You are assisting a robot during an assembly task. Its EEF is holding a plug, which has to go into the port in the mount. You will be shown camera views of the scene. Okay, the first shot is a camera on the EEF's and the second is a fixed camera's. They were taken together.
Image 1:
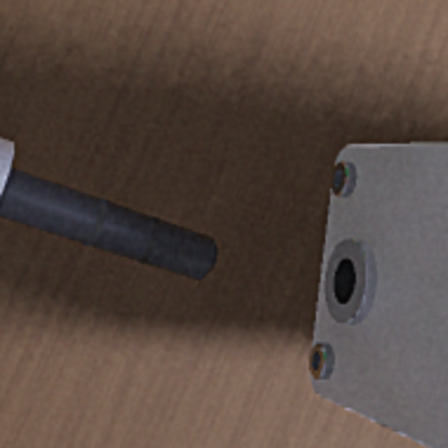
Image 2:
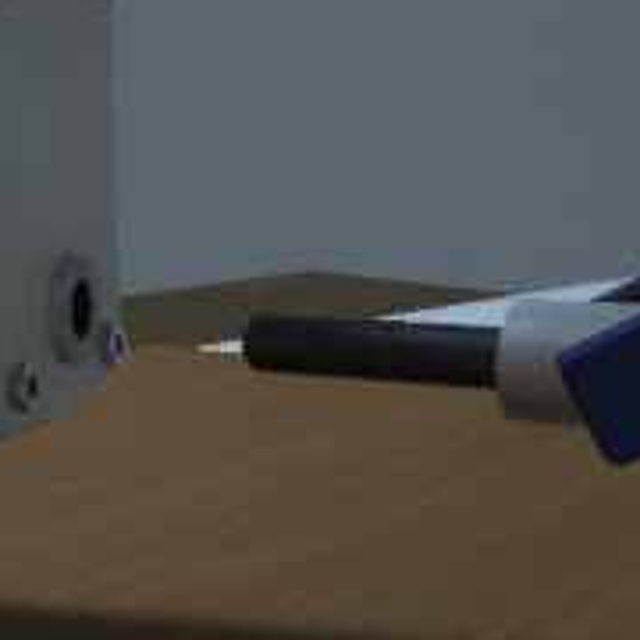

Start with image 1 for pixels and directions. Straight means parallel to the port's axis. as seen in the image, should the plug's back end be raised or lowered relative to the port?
it should be lowered.
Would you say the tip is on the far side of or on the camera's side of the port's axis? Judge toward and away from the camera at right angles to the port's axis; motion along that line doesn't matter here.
far side
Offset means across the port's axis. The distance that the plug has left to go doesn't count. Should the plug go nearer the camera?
Yes
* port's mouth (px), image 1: (344, 280)
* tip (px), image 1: (210, 260)
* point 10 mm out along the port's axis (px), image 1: (281, 275)
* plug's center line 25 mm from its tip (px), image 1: (33, 201)
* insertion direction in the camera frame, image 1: [0.87, 0.14, 0.48]
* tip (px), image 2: (251, 341)
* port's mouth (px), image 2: (81, 309)
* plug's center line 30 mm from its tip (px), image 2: (519, 360)
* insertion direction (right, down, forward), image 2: [-0.94, -0.01, 0.34]
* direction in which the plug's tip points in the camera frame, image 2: [-0.84, -0.04, 0.53]
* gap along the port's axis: 19.7 mm
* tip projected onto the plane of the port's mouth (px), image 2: (78, 335)
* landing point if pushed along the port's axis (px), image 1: (336, 272)
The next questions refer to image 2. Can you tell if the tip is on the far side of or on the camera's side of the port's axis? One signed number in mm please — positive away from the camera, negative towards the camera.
-0.5
